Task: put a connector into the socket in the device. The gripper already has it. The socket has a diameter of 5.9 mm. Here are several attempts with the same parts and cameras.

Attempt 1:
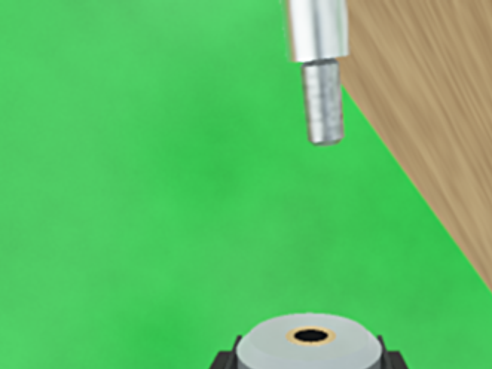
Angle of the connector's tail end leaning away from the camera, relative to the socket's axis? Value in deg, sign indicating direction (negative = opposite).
-5
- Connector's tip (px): (326, 144)
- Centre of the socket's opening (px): (310, 335)

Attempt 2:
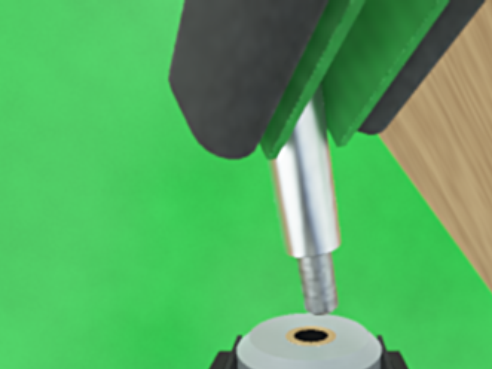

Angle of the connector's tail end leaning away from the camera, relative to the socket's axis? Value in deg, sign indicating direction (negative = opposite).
-7
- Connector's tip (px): (322, 309)
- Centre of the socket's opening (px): (310, 335)

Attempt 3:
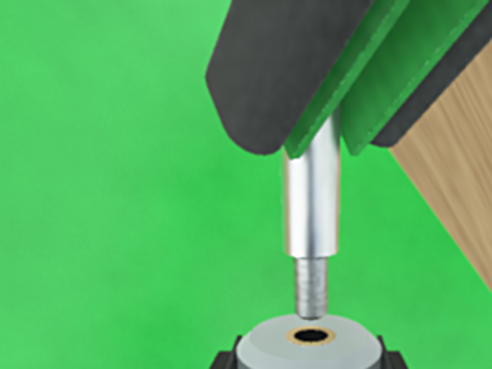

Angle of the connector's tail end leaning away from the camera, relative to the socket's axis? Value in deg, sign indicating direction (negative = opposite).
0
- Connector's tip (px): (310, 316)
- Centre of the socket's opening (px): (310, 335)

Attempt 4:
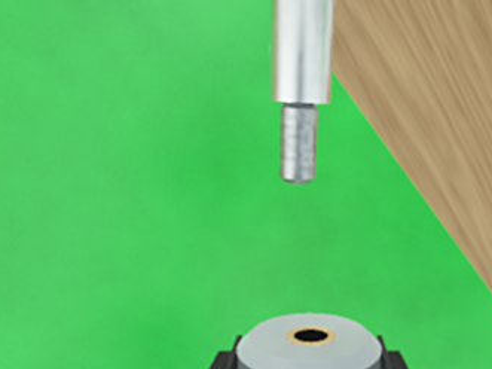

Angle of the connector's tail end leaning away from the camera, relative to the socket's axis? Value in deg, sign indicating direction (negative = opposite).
-1
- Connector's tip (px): (296, 182)
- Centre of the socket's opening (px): (310, 335)

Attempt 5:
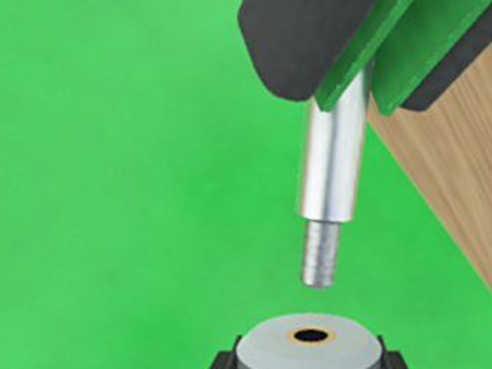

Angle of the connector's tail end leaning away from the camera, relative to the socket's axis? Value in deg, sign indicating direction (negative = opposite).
1
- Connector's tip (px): (315, 285)
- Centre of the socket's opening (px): (310, 335)

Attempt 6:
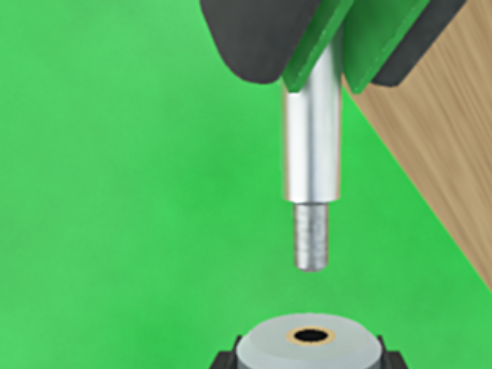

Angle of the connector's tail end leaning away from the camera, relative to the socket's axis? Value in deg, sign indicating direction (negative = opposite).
0
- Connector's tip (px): (310, 268)
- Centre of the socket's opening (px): (310, 335)

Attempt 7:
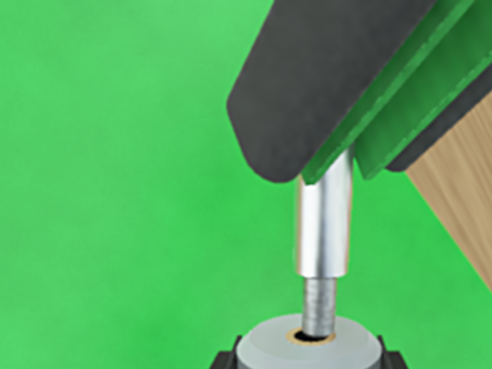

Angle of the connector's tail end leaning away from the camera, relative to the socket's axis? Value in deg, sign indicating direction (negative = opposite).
1
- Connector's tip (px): (318, 334)
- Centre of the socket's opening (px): (310, 335)

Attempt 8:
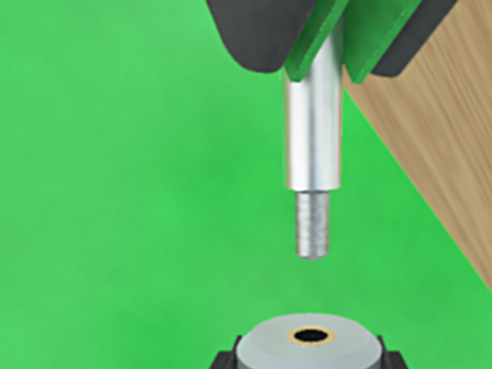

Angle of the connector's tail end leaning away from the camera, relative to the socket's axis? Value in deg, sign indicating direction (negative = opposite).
0
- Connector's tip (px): (311, 257)
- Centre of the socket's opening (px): (310, 335)
